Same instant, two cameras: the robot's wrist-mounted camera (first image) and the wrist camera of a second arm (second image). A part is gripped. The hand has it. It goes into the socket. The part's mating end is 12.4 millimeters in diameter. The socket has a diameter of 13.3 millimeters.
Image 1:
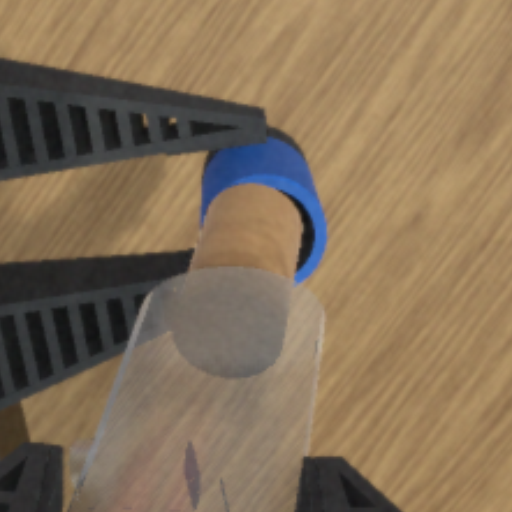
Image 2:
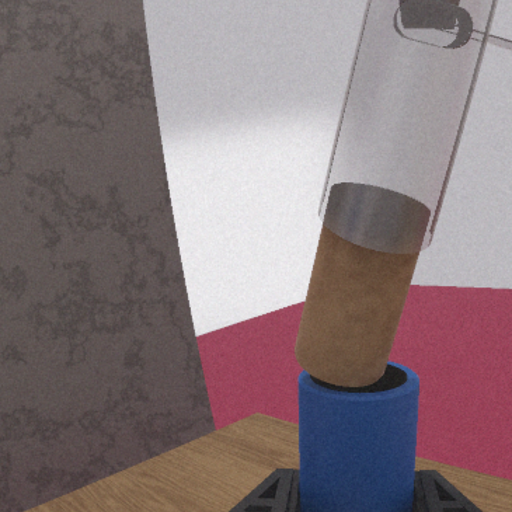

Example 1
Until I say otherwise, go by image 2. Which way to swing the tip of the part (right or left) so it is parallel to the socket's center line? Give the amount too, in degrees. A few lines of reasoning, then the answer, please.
Tip at (338, 362)
30 mm back along its center line: (395, 143)
If it were straight, that would be at (341, 133)
The difference has a component of 53.5 px right
At about 8.25 px/mm, that's 53.5 / 8.25 = 6.5 mm
Its tail end leans asin(6.5 / 30) = 13° that way, so its tip points left
=> right, 13°

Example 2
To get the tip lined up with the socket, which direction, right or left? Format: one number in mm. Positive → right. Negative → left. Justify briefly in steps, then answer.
Tip at (338, 362), socket at (358, 375)
Gap along the axis ≈ 2.2 mm
Pushed straight in, it lands at (338, 377)
Its miss has a component of 20.2 px left
Scale that way ≈ 7.39 px/mm
Offset = 20.2 / 7.39 = 2.7 mm
=> +2.7

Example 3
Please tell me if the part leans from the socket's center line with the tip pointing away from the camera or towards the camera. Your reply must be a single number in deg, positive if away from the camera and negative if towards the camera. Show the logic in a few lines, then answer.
If it were straight, the part would be seen about 72° from end-on
It's seen about 61° from end-on
Its tail end leans 72 - 61 = 11° towards the camera, so its tip points away from the camera
=> +11

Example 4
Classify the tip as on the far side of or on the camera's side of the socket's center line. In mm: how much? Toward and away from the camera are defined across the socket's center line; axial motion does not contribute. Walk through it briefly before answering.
Image 2: tip at (338, 362), socket at (358, 375)
Image 1: tip at (253, 223), socket at (263, 236)
Let g be the gap along the axis, d the offset away from image 2's camera, and s the offset to the right in image 2
s ≈ -2.7 mm
In image 2 it looks 1.7 mm out along the axis: 0.94 g + 0.33 d + 0.01 s = 1.7
In image 1 it looks -1.0 mm across the axis (right is positive): 1.0 d + 0.01 s = -1.0
Solving: g = 2.2 mm, d = -1.0 mm
=> camera's side, 1.0 mm
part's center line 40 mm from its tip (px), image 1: (200, 443)
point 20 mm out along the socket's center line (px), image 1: (271, 295)
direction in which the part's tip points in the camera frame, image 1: [0.22, -0.50, 0.84]
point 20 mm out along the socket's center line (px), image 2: (361, 228)
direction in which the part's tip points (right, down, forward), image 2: [-0.22, 0.88, 0.42]
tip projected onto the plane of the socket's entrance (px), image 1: (253, 218)

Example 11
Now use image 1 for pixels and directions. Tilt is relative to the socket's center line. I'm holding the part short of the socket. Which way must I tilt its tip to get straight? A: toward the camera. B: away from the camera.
B

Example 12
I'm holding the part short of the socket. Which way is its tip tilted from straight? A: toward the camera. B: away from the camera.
A
